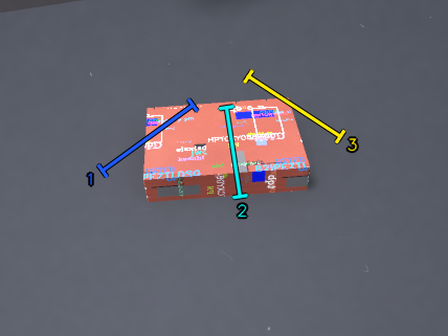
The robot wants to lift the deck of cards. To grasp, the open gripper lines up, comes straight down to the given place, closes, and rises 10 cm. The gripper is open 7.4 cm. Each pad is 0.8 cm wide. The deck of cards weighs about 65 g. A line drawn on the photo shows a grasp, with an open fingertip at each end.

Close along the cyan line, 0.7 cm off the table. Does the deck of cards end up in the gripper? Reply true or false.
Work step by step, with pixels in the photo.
Open fingertips: (226, 107) and (240, 196)
Way in: clear.
The fingers overlap it by 1.0 cm from their tips.
Width at the pads: 5.8 cm
Once gripped, the pads press on it head-on.
Weight: about 65 g
Center of mass: (222, 146), 0.6 cm horizontally from the middle of where it's gripped
The pads can hold that.
Answer: true
